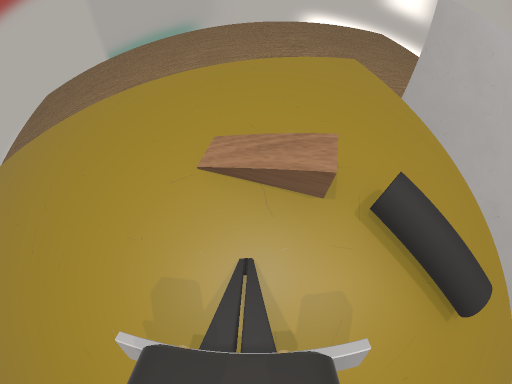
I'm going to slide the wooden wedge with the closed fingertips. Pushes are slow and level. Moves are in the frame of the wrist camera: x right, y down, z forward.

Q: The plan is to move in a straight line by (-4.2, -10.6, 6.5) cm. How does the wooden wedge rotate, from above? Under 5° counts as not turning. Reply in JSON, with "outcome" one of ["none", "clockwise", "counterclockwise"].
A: {"outcome": "clockwise"}
